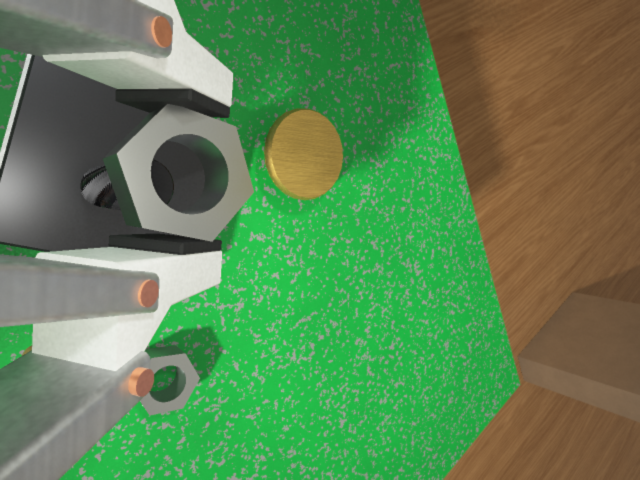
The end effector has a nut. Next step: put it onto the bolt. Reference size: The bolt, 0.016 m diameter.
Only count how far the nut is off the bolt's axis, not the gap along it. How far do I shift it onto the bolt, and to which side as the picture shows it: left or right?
0.8 mm to the right
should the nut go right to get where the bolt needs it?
yes
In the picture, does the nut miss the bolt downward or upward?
It misses upward in the picture.
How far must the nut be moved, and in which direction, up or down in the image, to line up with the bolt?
1.9 mm down
